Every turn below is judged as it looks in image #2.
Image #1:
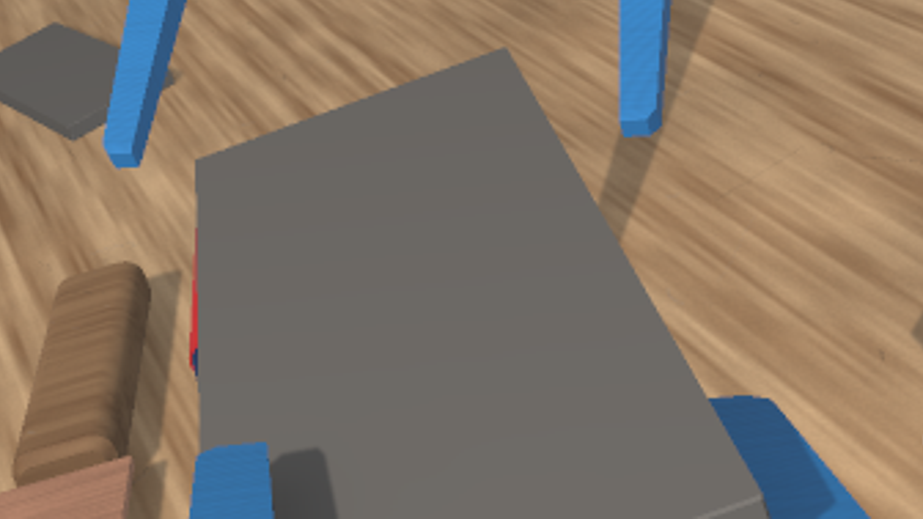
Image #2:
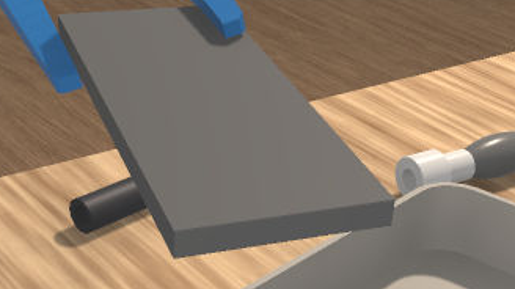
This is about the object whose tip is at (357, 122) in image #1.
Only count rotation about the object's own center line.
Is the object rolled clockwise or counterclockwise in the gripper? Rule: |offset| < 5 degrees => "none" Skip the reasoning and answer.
Clockwise

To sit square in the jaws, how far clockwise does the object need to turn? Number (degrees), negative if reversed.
-15

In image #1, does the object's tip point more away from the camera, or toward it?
Away
